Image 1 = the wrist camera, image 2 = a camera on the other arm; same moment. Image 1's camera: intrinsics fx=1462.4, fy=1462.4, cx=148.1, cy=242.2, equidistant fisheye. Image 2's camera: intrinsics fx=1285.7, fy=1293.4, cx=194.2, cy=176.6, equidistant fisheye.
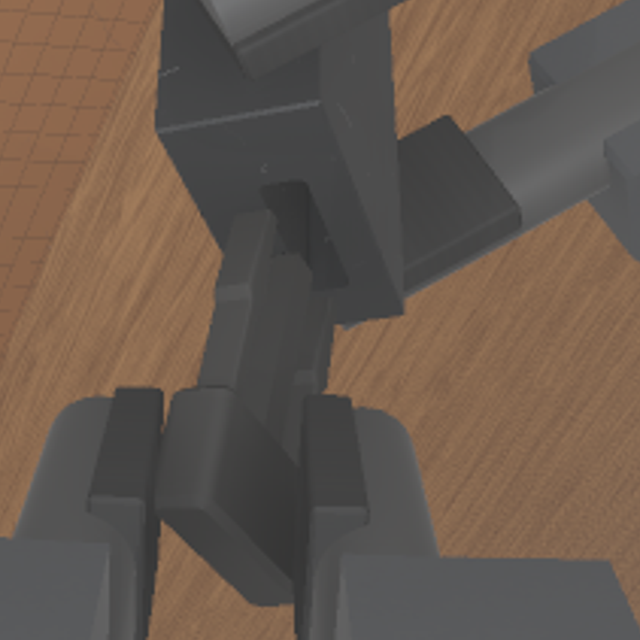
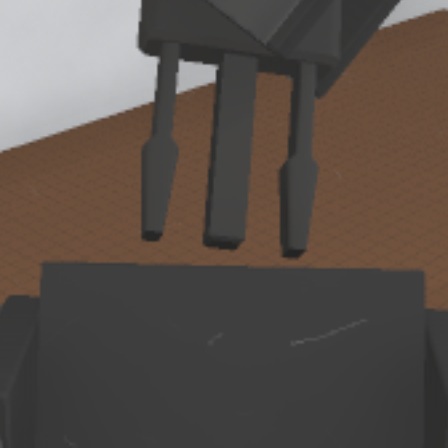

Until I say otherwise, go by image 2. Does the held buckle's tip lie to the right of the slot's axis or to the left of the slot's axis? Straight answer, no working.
Right
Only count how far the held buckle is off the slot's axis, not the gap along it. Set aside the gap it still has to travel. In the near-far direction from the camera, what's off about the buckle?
It's too far from the camera.
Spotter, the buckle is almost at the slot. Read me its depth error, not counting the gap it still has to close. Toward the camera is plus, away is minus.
-2.3 mm
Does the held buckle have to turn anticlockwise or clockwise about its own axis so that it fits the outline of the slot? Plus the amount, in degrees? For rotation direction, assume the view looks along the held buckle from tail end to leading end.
9° clockwise
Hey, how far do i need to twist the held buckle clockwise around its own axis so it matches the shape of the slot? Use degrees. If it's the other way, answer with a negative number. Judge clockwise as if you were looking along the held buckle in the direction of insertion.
+9
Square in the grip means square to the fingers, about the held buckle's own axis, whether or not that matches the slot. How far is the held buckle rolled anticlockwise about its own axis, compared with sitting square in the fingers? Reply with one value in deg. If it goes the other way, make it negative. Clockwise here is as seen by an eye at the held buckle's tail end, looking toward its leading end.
+28
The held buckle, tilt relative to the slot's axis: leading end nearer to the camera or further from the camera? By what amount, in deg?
8° nearer
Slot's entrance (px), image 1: (306, 238)
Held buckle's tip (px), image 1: (287, 262)
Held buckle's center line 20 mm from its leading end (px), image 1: (261, 397)
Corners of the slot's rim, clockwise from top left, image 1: (256, 186), (304, 178), (351, 286), (307, 292)
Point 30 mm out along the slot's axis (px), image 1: (305, 448)
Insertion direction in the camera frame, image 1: [0.06, -0.82, 0.57]
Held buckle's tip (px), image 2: (223, 245)
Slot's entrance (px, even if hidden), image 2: (217, 272)
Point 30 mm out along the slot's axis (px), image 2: (222, 45)
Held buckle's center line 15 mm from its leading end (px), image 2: (231, 137)
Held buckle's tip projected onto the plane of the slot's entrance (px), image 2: (222, 274)
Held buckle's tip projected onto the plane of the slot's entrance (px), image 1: (288, 238)
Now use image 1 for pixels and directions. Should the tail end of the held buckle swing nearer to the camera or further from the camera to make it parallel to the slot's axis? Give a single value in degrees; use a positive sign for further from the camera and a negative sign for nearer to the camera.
+1
